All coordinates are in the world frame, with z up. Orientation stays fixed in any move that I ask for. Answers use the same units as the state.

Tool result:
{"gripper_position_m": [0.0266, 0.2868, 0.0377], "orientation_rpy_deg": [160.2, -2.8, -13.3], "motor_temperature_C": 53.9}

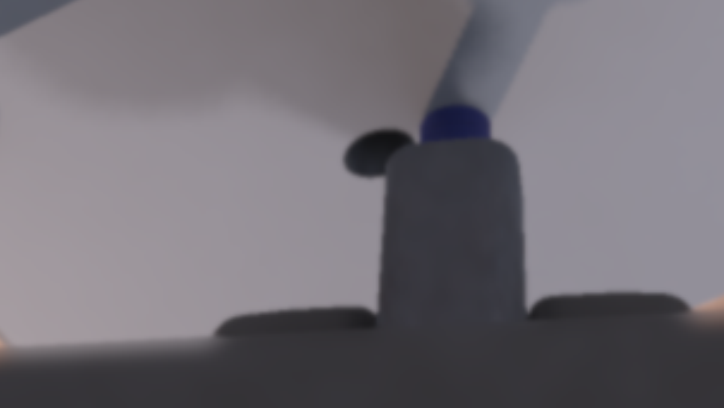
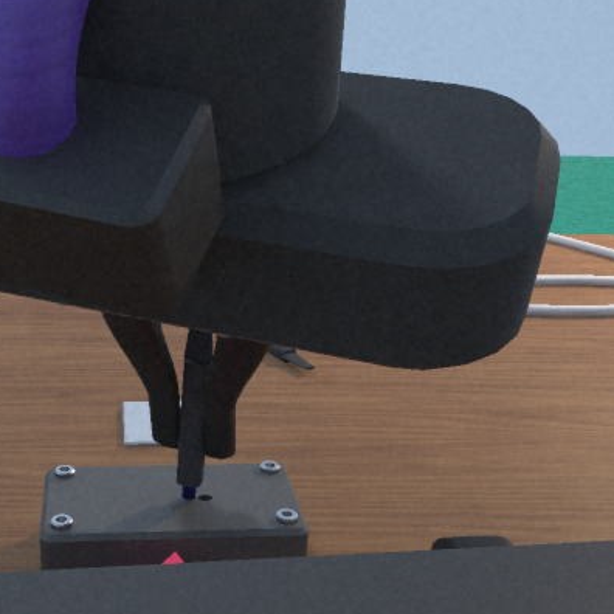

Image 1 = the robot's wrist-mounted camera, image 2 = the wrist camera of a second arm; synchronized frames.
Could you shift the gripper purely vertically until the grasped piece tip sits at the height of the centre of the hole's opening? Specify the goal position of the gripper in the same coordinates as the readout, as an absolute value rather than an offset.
[0.0266, 0.2868, 0.0375]
